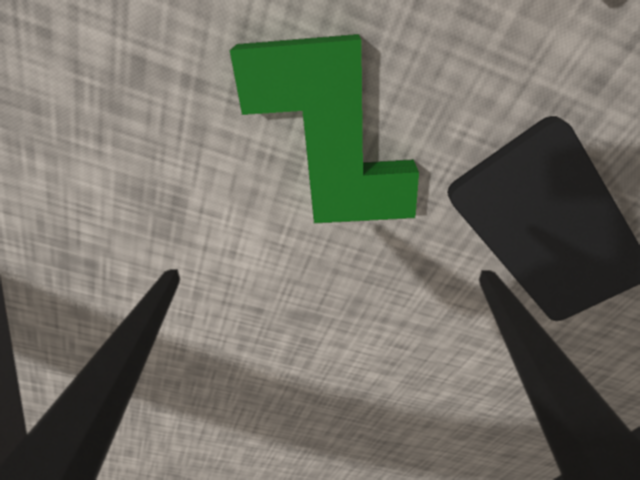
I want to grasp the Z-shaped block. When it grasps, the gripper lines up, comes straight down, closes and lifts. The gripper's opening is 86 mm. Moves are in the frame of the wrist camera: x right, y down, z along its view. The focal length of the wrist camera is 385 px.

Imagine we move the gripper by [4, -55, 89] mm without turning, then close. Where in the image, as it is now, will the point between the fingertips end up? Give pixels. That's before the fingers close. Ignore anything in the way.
[332, 153]

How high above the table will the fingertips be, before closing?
10 mm

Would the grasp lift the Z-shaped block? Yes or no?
Yes
